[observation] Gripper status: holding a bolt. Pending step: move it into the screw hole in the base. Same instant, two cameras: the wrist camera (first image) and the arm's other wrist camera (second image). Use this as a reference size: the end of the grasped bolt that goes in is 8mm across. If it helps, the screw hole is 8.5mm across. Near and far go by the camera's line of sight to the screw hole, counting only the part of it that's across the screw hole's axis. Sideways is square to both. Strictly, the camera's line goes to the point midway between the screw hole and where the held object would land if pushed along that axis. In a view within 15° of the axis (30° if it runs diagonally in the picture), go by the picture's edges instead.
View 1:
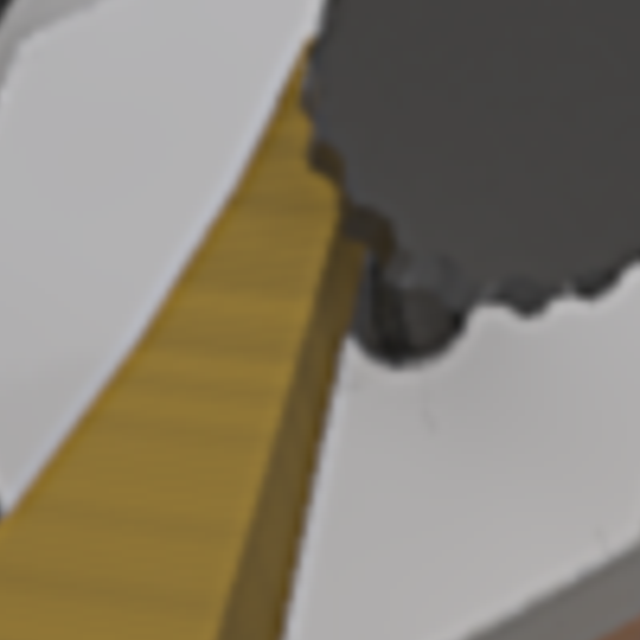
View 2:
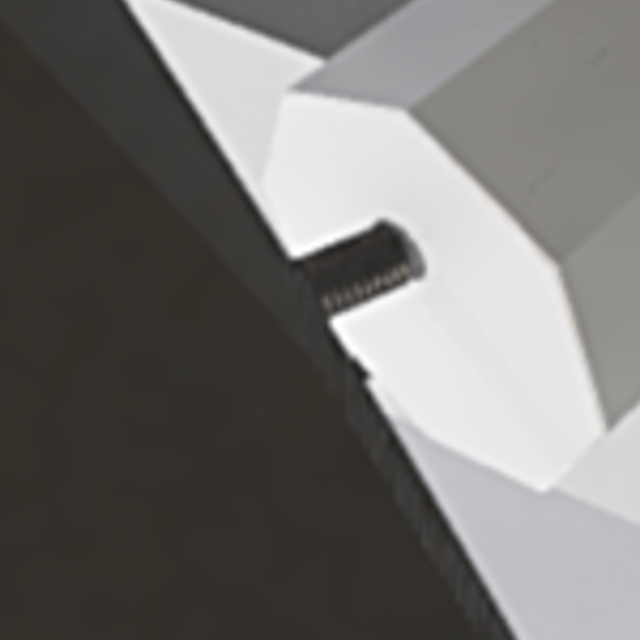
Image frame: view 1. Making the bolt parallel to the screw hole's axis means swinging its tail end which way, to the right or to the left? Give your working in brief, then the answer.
Tip at (404, 305)
30 mm back along its center line: (470, 180)
If it were straight, that would be at (329, 170)
The difference has a component of 118.8 px to the right
At about 19.3 px/mm, that's 118.8 / 19.3 = 6.2 mm
Its tail end leans asin(6.2 / 30) = 12° that way, so its tip points to the left
Answer: left
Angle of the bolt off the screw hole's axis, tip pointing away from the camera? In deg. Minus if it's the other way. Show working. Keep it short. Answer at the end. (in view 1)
Tip at (404, 305)
30 mm back along its center line: (470, 180)
If it were straight, that would be at (329, 170)
The difference has a component of 70.4 px nearer to the camera
At about 18.45 px/mm, that's 70.4 / 18.45 = 3.8 mm
Its tail end leans asin(3.8 / 30) = 7° that way, so its tip points further from the camera
Answer: 7
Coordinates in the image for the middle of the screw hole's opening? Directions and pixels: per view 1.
(406, 308)
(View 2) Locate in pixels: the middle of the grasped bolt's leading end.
(393, 254)
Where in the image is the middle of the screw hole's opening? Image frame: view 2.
(399, 249)
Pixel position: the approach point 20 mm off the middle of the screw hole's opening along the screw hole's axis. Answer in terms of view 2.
(266, 353)
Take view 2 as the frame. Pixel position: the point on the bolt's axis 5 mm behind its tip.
(356, 269)
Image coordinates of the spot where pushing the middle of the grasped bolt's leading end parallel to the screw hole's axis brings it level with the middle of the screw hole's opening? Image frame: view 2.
(399, 249)
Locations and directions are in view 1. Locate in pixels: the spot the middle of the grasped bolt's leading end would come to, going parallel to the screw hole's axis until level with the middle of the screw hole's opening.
(406, 308)
